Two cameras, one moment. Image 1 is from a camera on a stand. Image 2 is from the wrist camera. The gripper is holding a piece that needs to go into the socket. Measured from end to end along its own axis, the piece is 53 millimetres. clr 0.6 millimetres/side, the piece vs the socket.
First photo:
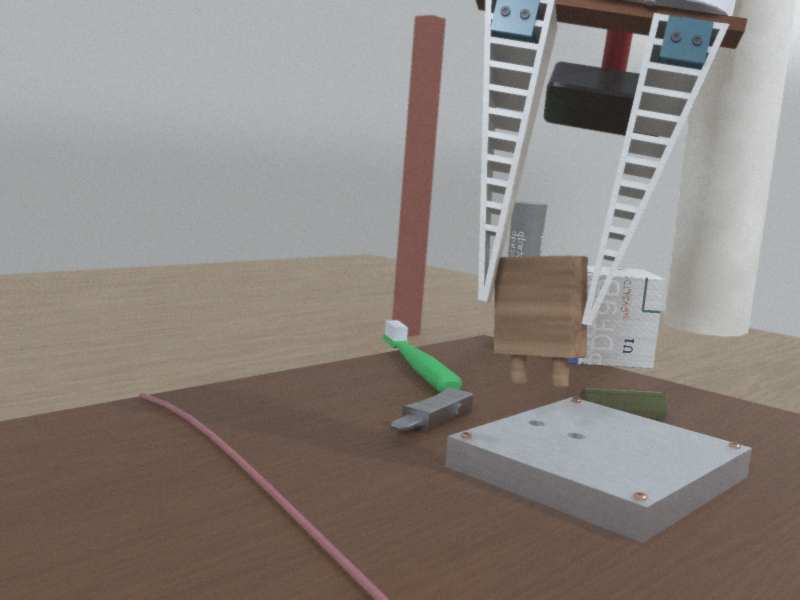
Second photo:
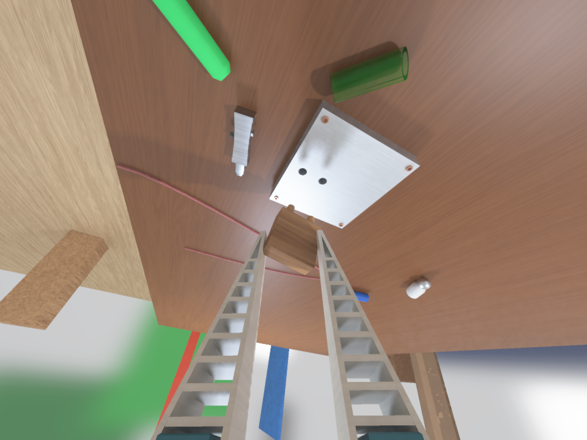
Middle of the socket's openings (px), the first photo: (556, 429)
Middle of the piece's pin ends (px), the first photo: (539, 384)
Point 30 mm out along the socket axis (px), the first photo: (563, 363)
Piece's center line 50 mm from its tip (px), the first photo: (540, 264)
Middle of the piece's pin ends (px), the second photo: (301, 212)
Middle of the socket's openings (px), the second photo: (312, 176)
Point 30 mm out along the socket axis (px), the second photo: (311, 201)
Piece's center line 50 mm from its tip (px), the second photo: (288, 257)
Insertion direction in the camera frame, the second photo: [0.10, -0.78, 0.62]
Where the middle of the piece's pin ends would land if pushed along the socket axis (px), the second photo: (303, 193)
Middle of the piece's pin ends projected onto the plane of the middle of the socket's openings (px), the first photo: (533, 441)
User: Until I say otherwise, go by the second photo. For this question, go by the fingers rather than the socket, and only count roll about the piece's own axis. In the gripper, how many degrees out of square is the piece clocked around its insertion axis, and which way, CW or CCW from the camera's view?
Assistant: 30° CW
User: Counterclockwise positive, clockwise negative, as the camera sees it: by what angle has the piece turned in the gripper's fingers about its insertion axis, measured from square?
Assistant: -30°
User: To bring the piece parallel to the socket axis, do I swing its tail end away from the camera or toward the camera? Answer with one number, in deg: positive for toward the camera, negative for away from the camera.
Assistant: -8
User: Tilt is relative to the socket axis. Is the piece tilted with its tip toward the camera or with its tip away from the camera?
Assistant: It's tilted 8° with its tip away from the camera.
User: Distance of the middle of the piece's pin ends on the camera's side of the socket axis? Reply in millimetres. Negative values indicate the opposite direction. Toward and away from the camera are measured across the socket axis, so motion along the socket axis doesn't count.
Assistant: -20.8
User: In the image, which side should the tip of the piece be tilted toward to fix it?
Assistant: Left
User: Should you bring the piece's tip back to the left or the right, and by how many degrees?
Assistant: The left, 6°
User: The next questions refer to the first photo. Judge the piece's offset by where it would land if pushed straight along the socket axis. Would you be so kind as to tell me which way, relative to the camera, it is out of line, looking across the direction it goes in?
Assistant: Toward the camera
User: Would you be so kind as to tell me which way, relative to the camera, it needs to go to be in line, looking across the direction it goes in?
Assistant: Away from the camera
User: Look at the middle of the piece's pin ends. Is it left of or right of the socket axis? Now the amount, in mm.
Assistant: Left, 9.2 mm
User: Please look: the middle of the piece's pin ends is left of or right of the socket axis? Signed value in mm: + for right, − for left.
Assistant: -9.2
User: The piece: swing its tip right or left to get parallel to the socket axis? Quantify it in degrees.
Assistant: Left, 6°
